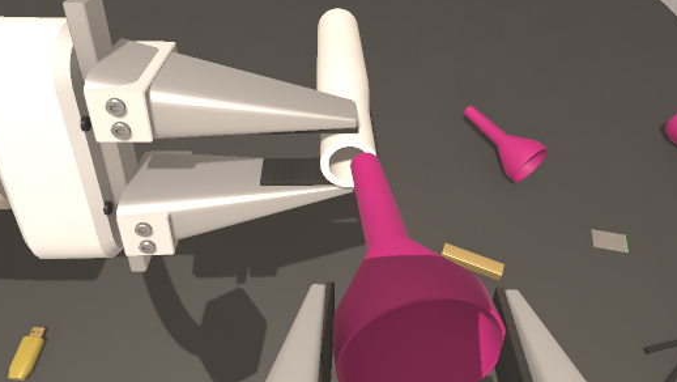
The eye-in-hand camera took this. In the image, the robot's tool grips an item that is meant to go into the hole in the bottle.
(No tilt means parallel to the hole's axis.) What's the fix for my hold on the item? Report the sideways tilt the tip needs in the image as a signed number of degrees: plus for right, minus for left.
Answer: 5°

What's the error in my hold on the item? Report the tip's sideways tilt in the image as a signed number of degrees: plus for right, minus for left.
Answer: -5°

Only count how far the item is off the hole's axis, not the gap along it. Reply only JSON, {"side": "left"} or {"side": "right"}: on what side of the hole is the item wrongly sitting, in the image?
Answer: {"side": "right"}

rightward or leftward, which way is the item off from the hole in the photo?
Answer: rightward
